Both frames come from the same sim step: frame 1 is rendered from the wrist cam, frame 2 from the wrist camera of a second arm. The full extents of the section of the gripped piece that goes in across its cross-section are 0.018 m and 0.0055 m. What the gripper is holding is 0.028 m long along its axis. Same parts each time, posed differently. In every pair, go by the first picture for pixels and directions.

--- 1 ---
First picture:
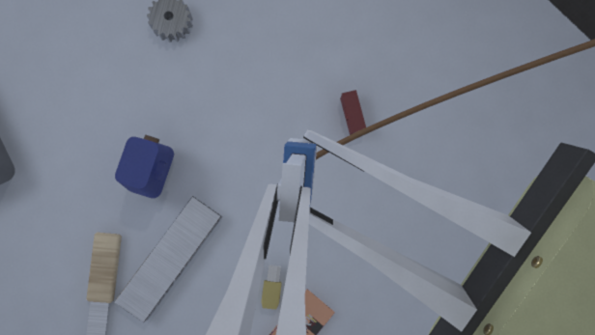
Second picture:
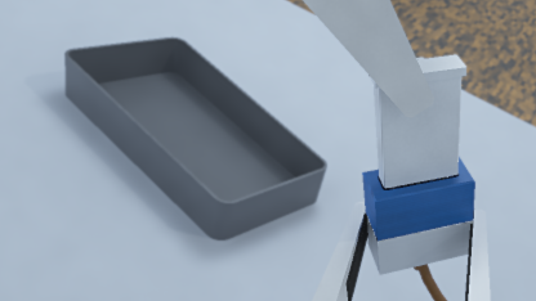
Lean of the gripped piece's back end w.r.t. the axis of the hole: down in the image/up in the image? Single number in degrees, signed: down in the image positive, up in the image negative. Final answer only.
0
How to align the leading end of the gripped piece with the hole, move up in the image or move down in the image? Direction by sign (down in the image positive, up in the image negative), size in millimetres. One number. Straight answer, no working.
0.0
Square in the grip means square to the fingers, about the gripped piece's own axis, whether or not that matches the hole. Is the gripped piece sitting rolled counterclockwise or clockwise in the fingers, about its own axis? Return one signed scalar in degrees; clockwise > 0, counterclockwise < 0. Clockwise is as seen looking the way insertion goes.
0
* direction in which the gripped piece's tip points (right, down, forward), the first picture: [0.04, -0.24, 0.97]

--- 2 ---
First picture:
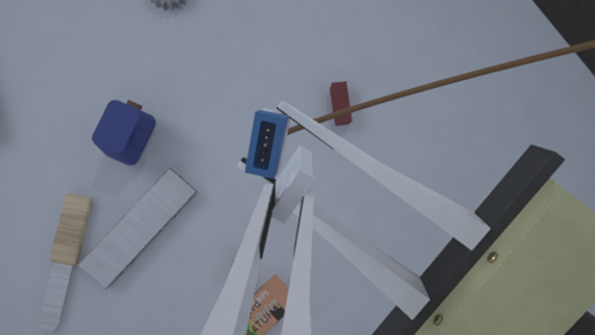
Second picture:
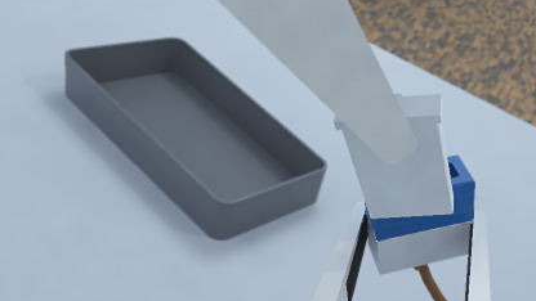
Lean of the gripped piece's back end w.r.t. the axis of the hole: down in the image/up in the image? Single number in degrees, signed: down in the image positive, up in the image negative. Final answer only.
12
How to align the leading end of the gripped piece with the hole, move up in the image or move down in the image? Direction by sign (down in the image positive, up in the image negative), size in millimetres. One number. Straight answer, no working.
-7.9
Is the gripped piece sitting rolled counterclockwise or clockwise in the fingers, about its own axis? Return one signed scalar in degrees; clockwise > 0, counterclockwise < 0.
28
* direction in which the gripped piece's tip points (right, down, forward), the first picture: [-0.03, -0.43, 0.90]

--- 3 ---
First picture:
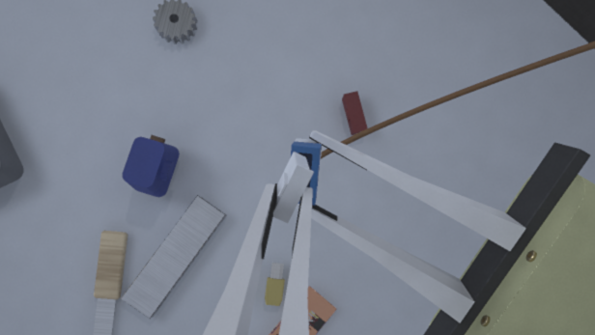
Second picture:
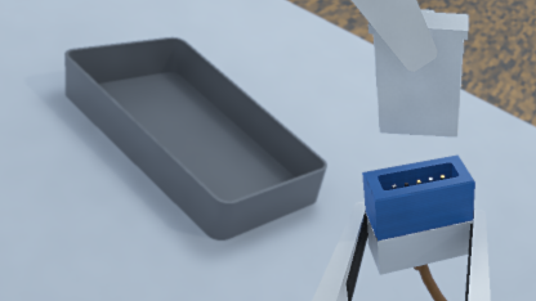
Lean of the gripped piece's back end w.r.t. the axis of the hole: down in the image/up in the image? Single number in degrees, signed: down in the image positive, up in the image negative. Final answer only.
3
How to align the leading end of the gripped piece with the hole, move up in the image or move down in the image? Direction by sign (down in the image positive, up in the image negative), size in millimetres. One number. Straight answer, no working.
2.2
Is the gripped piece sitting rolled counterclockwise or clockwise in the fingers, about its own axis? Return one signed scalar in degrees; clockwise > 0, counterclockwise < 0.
22
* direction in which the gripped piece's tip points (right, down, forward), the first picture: [-0.09, -0.28, 0.96]

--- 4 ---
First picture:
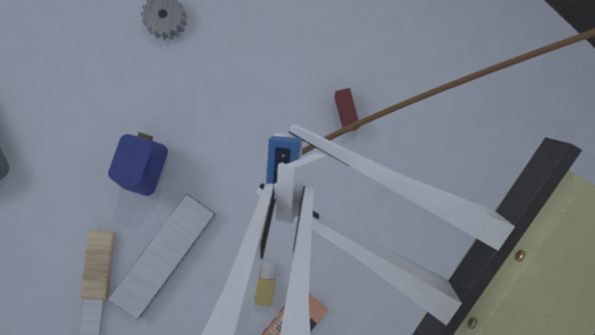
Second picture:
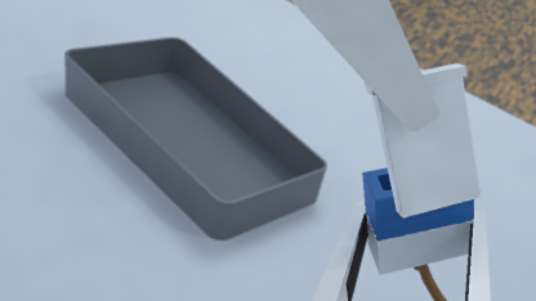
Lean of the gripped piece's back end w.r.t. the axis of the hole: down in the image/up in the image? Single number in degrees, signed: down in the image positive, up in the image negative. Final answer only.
2
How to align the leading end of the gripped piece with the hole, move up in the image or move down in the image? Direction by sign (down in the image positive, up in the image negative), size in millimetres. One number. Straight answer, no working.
-1.5
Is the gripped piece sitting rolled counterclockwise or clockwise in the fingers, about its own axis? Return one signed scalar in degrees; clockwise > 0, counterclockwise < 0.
-1
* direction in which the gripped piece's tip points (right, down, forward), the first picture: [0.41, -0.25, 0.88]
